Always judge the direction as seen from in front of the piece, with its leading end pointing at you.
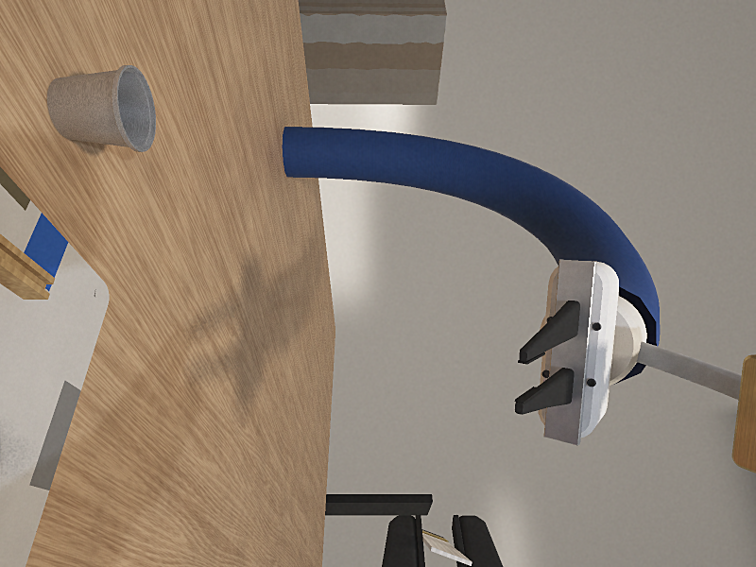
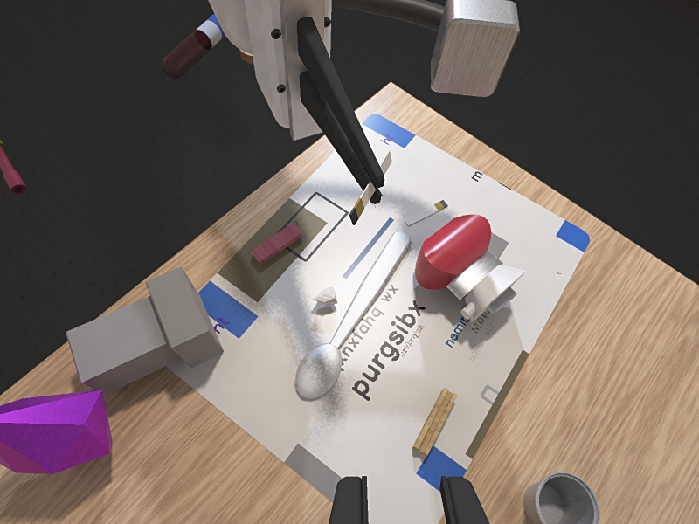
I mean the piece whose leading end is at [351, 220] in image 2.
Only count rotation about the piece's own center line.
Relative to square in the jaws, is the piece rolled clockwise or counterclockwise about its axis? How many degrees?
Counterclockwise, 19°

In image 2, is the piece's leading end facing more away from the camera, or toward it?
Toward

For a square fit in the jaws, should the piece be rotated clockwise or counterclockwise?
Clockwise
